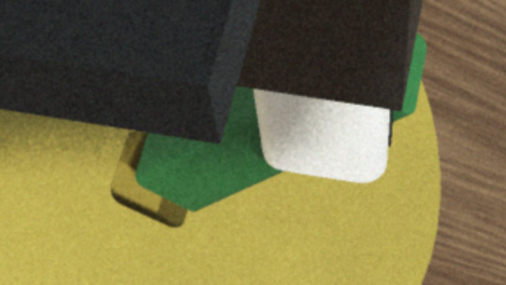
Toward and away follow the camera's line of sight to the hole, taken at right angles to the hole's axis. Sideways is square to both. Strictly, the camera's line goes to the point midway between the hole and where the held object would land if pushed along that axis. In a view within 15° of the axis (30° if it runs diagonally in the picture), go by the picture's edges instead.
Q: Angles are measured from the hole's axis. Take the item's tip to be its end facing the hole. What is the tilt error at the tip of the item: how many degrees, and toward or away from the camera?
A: 2° toward the camera
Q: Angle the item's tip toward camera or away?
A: away
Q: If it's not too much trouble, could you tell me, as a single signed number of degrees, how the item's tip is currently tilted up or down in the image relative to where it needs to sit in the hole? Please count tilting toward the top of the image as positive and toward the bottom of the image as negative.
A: +3°
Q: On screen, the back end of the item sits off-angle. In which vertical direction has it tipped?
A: Down
